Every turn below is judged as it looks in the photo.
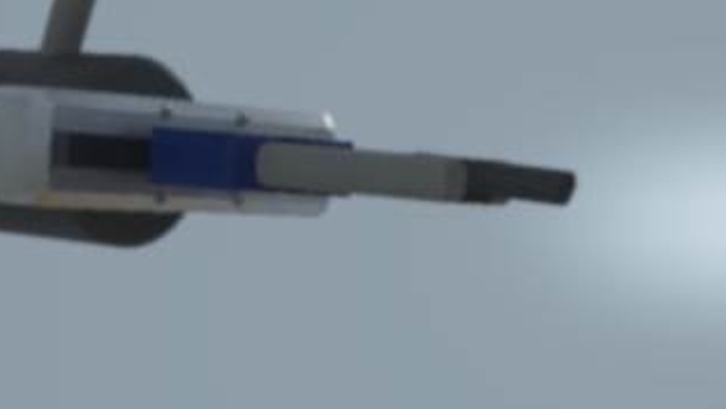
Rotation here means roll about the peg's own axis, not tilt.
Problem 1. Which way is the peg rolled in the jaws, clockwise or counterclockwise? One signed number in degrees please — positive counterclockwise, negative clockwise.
-29
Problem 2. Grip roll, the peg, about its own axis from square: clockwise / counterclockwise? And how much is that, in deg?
29° clockwise
